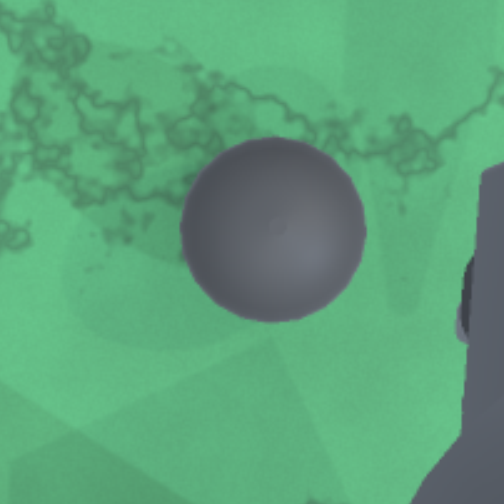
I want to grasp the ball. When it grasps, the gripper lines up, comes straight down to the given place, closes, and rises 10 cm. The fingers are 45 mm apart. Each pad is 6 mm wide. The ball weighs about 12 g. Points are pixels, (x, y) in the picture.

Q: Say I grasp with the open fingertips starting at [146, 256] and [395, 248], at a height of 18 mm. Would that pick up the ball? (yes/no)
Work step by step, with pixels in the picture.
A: Way in: clear.
The fingers overlap it by 15 mm from their tips.
Width at the pads: 31 mm
Once gripped, the pads press on it about 15° from head-on.
Weight: about 12 g
Center of mass: [272, 229], 4 mm horizontally from the middle of where it's gripped
The pads can hold that.
Answer: yes
